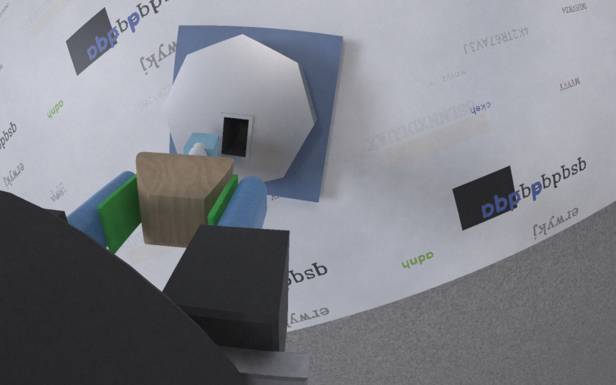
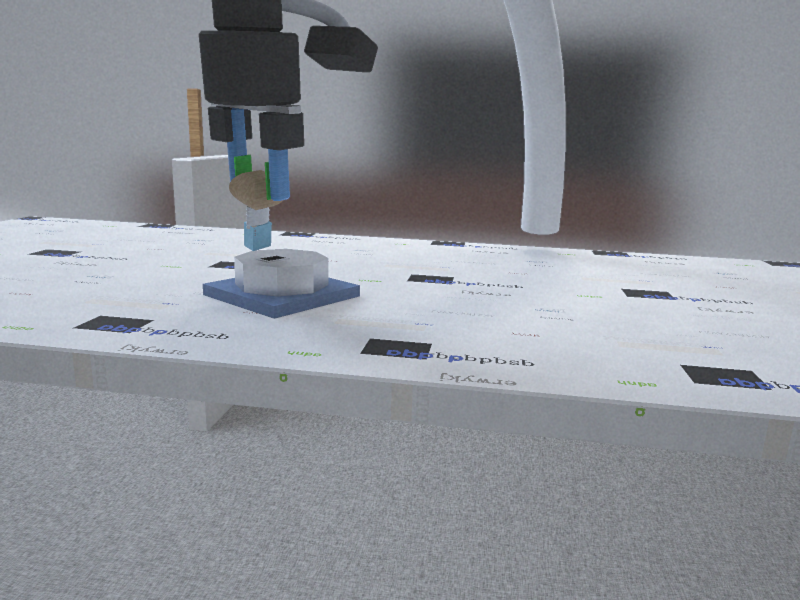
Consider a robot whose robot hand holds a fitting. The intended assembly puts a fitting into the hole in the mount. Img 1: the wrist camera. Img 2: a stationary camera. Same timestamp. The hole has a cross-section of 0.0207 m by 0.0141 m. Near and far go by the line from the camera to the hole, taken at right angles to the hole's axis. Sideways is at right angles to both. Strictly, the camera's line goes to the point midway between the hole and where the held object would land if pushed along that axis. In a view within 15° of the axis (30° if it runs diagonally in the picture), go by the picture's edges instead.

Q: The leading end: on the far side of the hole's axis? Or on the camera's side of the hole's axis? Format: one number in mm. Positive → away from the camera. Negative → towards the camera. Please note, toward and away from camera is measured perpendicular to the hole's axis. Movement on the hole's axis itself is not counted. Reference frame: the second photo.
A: 5
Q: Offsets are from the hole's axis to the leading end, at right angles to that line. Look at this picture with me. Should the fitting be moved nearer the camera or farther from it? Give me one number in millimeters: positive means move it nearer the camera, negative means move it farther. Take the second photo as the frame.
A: +5 mm
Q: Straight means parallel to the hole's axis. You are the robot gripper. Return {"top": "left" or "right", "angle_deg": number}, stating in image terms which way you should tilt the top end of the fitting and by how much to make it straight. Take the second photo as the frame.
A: {"top": "left", "angle_deg": 2}
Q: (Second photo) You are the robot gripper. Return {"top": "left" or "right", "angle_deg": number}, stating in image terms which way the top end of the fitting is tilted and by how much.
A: {"top": "right", "angle_deg": 2}
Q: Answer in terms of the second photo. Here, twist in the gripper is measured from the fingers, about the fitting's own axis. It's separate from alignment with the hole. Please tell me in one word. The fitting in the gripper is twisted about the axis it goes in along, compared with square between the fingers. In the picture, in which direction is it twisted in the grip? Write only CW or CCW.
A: CW
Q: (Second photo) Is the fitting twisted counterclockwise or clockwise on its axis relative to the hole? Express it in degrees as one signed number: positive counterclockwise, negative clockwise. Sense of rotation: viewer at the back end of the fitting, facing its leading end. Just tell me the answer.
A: -1
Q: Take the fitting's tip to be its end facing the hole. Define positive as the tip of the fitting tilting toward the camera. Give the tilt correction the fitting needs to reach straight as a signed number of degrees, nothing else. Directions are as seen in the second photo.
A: 15
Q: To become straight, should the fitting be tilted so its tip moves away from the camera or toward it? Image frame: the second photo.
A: It should be tilted so its tip moves toward the camera.
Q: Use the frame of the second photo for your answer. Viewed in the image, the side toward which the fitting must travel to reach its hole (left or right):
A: Right
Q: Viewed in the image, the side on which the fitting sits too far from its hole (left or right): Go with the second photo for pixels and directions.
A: Left
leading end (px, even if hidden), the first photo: [205, 151]
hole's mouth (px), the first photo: [234, 137]
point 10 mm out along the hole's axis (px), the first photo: [229, 140]
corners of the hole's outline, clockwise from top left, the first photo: [224, 116], [249, 119], [245, 157], [221, 154]
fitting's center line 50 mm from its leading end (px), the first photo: [187, 196]
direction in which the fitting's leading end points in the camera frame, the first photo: [-0.14, -0.46, 0.88]
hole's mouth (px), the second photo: [272, 258]
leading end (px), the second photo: [257, 246]
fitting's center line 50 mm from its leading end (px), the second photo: [258, 194]
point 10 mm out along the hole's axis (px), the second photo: [272, 247]
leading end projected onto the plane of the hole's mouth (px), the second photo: [257, 257]
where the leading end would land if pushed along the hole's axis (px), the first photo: [212, 147]
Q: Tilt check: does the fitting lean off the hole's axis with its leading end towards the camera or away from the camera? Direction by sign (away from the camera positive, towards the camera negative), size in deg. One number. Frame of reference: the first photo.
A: 7
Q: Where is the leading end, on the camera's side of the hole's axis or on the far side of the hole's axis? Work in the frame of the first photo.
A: far side
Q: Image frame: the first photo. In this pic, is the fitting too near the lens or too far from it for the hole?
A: Too far
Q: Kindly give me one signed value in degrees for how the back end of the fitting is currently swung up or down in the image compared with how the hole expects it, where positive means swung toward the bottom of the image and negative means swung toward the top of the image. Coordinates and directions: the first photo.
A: +14°
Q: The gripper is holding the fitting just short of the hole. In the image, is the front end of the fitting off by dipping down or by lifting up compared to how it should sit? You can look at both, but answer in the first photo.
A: up
